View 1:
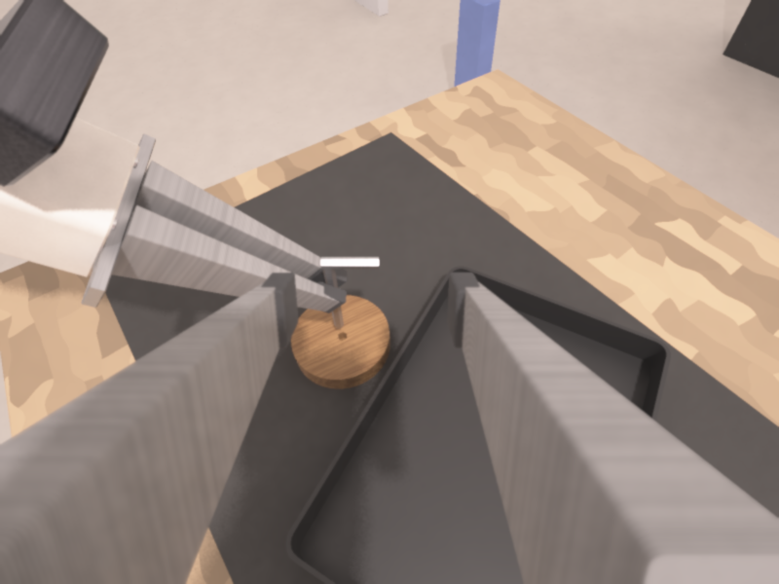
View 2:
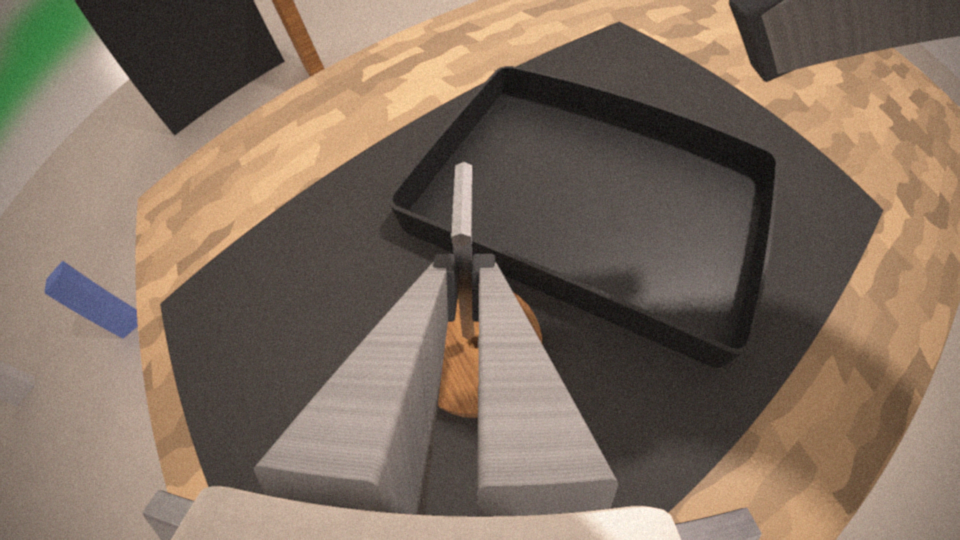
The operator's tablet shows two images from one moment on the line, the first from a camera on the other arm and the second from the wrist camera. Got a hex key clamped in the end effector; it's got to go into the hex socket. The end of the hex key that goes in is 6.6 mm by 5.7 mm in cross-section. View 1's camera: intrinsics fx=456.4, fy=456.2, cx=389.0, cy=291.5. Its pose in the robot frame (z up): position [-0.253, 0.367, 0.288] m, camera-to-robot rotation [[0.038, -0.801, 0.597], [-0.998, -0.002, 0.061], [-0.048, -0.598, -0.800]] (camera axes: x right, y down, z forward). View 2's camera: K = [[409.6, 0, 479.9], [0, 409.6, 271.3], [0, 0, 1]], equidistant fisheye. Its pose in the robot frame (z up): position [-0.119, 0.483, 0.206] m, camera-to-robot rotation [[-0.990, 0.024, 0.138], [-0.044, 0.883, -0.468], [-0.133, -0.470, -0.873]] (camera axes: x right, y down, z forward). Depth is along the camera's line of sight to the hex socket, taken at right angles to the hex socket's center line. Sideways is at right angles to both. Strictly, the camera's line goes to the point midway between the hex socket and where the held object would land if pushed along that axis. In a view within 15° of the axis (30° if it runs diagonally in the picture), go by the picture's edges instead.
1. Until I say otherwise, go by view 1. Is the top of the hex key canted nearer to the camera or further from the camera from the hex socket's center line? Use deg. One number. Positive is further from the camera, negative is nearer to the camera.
-8
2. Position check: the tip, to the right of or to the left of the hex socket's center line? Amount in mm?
0.1 mm left
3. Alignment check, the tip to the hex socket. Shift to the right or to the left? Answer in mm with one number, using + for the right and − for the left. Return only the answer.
0.1
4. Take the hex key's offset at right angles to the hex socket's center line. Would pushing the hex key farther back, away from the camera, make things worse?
Yes
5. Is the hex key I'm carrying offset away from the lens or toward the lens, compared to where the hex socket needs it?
It's offset away from the lens.
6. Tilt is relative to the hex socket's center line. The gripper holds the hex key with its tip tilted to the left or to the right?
The tip is tilted to the left.
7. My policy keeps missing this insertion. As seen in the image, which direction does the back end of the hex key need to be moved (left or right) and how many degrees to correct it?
Left, 2 degrees
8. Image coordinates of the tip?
(339, 324)
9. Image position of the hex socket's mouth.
(342, 335)
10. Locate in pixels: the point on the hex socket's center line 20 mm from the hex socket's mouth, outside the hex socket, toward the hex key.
(338, 320)
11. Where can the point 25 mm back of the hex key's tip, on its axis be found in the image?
(336, 308)
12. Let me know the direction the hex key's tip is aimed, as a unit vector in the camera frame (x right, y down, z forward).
[-0.02, 0.49, 0.87]
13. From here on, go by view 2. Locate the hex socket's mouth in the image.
(474, 341)
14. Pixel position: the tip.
(468, 333)
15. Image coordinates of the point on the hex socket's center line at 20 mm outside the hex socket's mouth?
(467, 328)
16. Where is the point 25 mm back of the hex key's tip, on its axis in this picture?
(466, 309)
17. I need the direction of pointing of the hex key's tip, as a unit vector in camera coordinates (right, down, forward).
[0.00, 0.53, 0.85]
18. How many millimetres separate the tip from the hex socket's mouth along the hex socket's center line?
13.4 mm
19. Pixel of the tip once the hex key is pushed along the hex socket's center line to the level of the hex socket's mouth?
(472, 342)
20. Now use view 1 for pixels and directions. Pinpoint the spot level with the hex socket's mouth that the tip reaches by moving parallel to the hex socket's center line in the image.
(341, 335)
